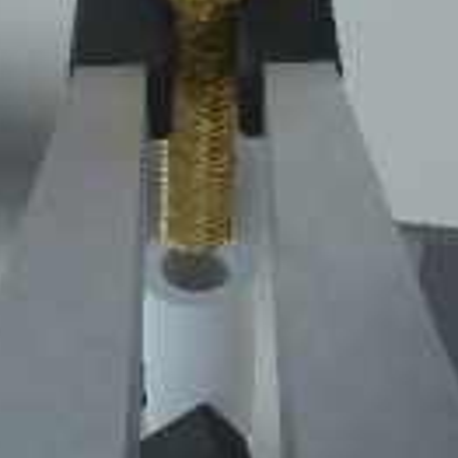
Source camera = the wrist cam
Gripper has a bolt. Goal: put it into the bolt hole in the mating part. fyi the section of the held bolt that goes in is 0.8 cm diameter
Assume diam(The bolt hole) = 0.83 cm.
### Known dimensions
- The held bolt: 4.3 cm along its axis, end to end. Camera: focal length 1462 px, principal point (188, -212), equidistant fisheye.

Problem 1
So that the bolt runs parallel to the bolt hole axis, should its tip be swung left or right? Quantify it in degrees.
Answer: Right, 2 degrees
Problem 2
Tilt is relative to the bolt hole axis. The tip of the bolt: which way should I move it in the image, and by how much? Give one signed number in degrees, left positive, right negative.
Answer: -2°
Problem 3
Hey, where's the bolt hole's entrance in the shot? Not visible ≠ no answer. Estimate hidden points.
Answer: (197, 266)
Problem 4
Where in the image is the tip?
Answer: (197, 231)
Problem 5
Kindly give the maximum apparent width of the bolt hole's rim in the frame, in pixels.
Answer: 73 px
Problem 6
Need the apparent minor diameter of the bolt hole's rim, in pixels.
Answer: 50 px
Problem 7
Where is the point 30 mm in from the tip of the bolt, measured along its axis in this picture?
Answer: (204, 10)
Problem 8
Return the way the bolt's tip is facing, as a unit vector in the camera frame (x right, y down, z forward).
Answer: [-0.02, 0.90, 0.43]
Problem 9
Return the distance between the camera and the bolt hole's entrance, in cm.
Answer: 17.0 cm
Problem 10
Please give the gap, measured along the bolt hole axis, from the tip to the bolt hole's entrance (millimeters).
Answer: 5.6 mm
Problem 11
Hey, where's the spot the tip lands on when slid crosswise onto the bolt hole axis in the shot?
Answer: (196, 231)
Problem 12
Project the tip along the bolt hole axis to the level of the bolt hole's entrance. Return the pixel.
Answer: (197, 266)
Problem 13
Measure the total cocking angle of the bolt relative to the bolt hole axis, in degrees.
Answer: 2 degrees
